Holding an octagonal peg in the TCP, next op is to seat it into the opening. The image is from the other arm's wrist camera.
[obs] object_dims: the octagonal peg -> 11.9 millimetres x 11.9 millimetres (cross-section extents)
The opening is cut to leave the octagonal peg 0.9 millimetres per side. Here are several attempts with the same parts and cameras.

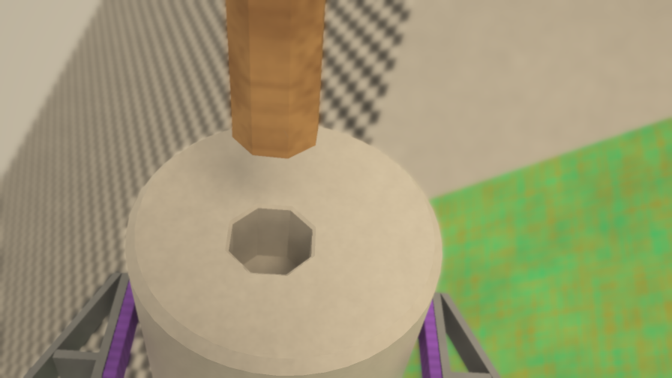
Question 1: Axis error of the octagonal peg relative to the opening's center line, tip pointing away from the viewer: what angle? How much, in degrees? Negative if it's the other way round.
-5
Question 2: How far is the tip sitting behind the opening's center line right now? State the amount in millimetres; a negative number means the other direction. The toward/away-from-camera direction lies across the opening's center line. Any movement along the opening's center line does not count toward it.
1.9
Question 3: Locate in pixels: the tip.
[276, 130]
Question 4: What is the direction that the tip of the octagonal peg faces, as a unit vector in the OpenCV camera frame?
[-0.06, 0.73, 0.68]
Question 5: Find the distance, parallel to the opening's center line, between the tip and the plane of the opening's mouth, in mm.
23.1 mm

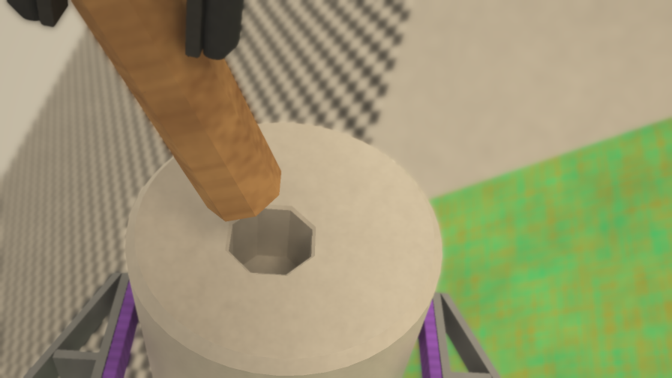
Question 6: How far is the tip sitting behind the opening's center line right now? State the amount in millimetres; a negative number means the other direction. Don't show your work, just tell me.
1.3
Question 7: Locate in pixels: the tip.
[244, 189]
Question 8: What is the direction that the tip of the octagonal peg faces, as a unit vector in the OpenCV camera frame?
[0.27, 0.64, 0.72]
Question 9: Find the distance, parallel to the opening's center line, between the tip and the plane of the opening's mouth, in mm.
10.7 mm

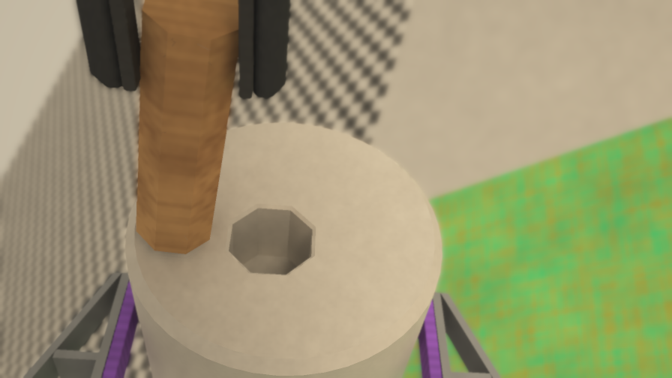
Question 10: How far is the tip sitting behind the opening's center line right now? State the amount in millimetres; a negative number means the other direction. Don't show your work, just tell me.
3.4
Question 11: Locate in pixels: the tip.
[175, 223]
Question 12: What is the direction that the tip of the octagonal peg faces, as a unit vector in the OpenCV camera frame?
[-0.23, 0.66, 0.72]
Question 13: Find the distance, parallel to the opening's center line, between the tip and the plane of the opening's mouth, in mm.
1.0 mm

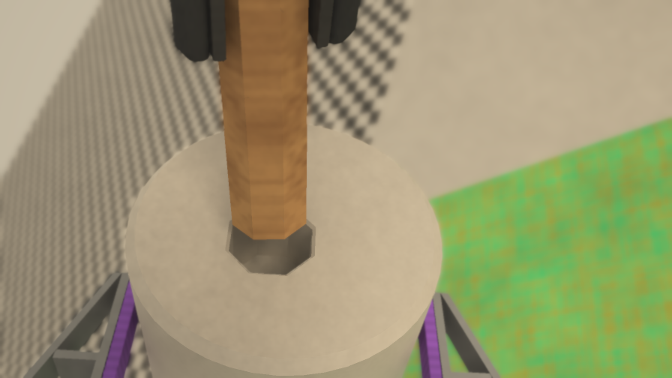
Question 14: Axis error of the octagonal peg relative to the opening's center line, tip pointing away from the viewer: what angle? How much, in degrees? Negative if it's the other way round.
-7
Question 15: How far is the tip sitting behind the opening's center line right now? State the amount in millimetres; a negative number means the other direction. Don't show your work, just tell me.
1.5
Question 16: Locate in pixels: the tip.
[269, 213]
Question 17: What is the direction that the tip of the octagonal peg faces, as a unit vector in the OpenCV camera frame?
[-0.04, 0.76, 0.65]
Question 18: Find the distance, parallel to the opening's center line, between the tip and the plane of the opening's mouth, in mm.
4.7 mm
